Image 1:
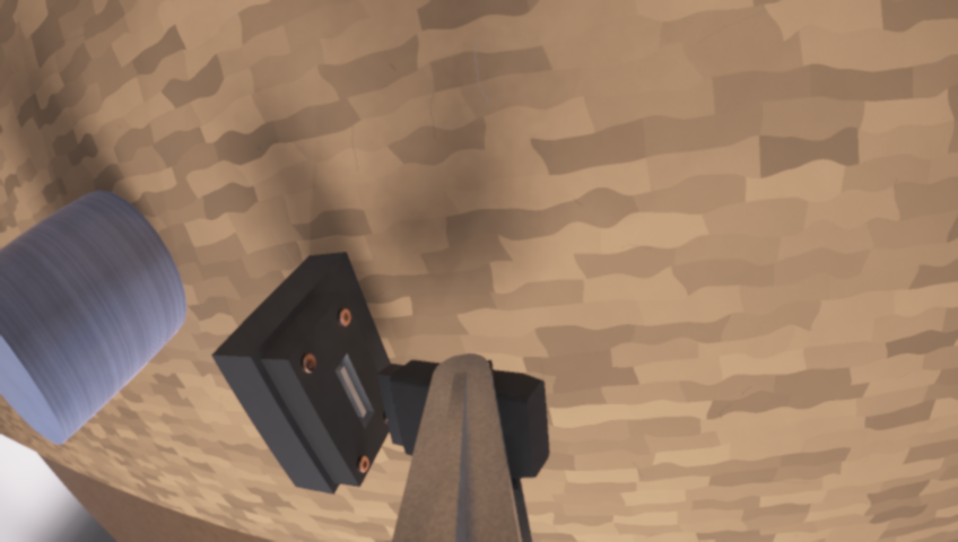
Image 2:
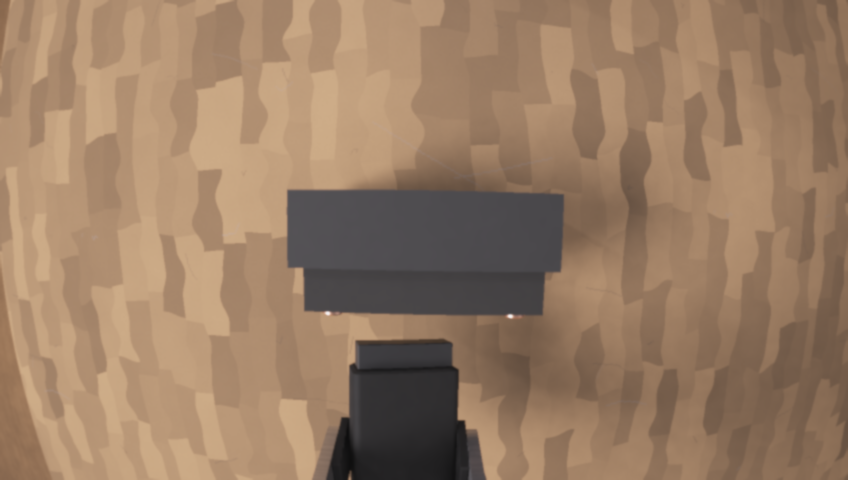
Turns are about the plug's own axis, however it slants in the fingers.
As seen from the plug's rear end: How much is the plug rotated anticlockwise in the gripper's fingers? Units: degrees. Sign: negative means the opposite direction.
-15
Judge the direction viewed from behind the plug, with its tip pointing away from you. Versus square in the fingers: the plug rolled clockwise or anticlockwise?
Clockwise
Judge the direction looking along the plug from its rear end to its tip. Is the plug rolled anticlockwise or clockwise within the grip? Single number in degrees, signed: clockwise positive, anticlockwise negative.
15
